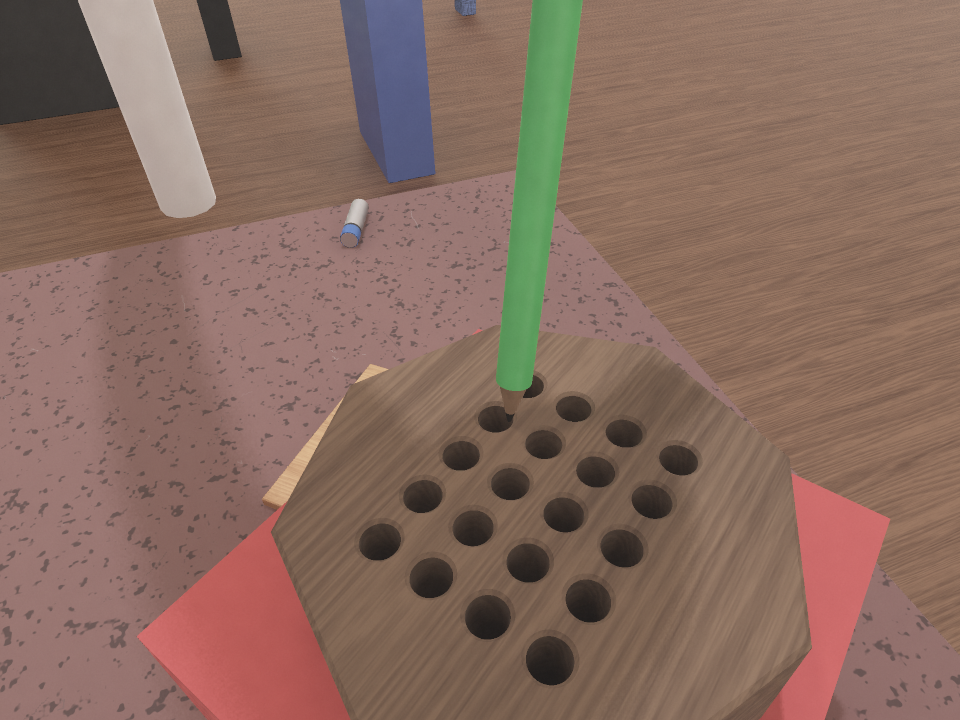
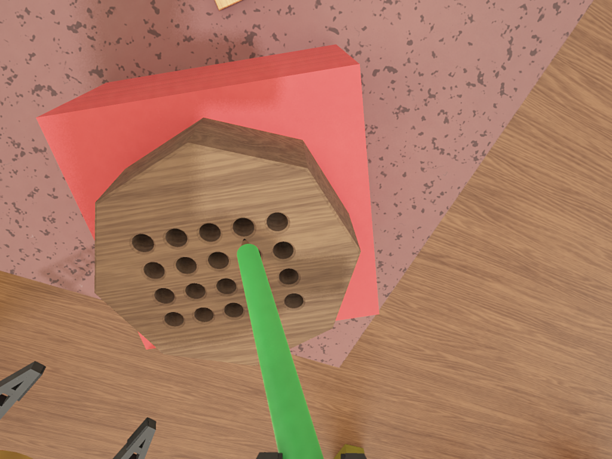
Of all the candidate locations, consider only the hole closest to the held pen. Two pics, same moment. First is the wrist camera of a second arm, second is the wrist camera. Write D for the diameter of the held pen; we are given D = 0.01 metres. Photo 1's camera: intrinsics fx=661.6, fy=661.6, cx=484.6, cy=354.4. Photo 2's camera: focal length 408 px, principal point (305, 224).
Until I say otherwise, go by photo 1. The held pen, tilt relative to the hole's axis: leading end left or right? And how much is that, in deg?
5° left
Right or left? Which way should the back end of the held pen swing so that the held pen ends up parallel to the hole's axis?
left
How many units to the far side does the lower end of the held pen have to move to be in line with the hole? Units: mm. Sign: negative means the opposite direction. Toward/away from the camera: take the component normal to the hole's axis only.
3.4
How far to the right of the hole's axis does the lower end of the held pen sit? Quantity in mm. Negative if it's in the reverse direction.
3.9
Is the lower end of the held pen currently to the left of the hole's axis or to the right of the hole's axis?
right
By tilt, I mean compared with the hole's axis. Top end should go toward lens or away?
toward
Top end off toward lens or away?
away
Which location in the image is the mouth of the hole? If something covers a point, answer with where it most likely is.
(495, 416)
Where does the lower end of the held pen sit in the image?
(509, 421)
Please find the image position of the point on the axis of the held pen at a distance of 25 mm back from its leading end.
(517, 346)
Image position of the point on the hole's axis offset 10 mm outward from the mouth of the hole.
(495, 392)
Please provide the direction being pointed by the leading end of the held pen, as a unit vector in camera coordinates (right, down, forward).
[-0.07, 0.84, 0.53]
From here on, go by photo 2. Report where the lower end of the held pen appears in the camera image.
(244, 239)
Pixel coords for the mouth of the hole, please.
(243, 228)
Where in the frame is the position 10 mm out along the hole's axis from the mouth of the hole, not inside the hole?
(241, 239)
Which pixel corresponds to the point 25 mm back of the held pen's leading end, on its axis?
(251, 265)
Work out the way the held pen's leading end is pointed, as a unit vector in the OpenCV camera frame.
[-0.25, -0.42, 0.87]
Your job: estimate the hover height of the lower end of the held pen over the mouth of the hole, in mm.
1.9
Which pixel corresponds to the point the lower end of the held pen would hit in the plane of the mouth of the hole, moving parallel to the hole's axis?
(244, 237)
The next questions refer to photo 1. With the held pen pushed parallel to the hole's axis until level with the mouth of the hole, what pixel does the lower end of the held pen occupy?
(509, 425)
